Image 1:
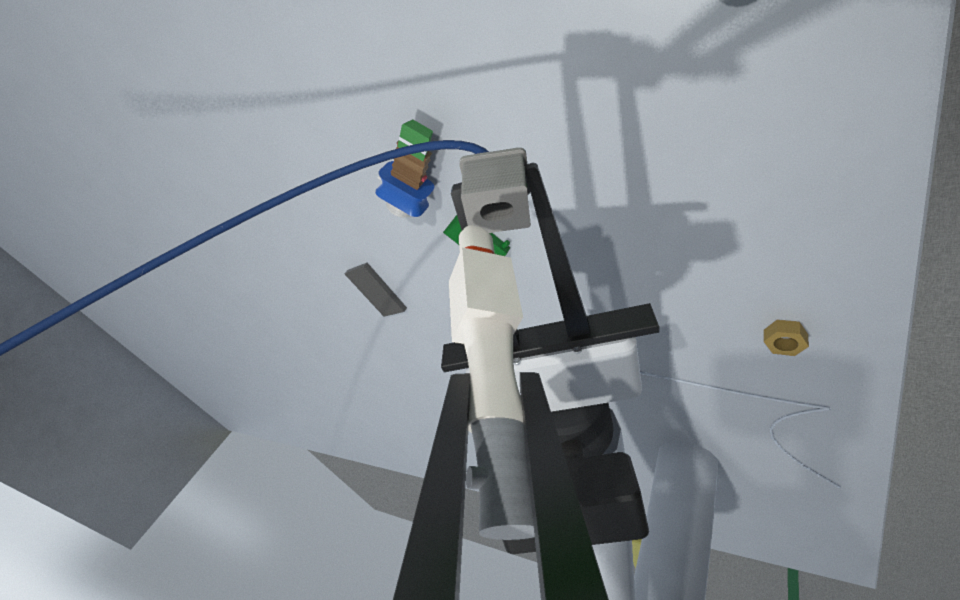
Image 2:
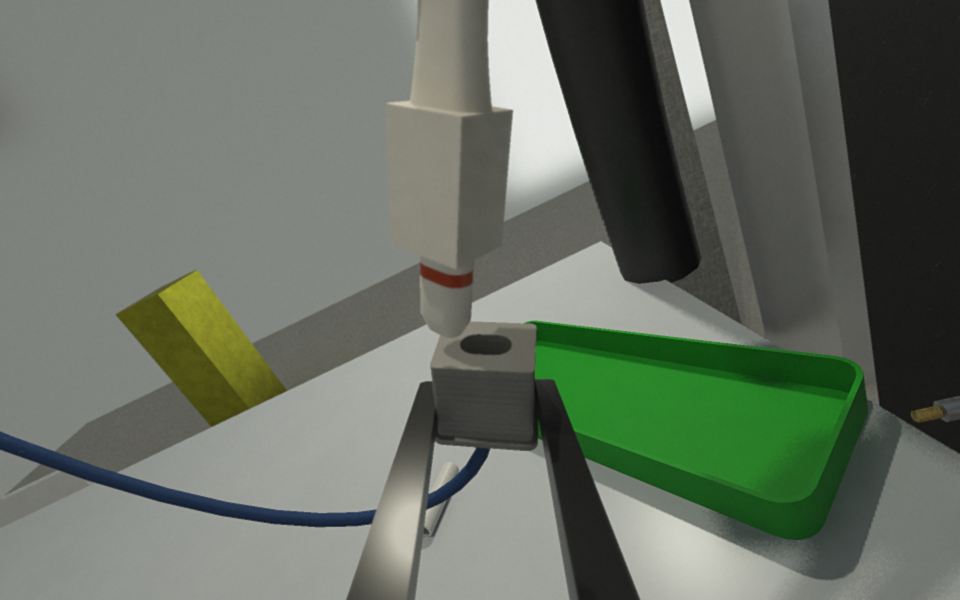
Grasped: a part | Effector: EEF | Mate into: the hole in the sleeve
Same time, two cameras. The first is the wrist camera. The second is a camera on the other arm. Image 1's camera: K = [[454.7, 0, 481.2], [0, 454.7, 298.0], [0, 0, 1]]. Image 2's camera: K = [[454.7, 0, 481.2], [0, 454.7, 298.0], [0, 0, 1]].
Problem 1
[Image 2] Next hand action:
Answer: Tilt the part's rear end 6° left, pivoting on its leading end. Twist it 29° counterclockwise, as seen from its rear end. Move the part 10.1 mm right and 1.5 mm to the far side. Then slide it straight in.
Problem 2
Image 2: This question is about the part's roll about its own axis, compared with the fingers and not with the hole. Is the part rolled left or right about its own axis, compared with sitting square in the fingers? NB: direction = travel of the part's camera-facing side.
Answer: left
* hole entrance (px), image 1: (496, 211)
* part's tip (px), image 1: (474, 232)
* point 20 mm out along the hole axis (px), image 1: (498, 244)
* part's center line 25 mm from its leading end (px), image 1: (480, 273)
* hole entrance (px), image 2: (485, 344)
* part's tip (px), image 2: (445, 328)
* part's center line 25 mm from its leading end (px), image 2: (447, 235)
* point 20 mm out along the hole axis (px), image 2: (483, 277)
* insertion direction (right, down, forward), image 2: [0.04, 0.86, 0.51]
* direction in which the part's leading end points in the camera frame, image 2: [-0.06, 0.87, 0.50]
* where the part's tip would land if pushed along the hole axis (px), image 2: (447, 350)
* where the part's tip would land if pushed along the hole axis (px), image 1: (475, 221)
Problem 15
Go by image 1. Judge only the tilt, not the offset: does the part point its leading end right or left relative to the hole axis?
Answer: left
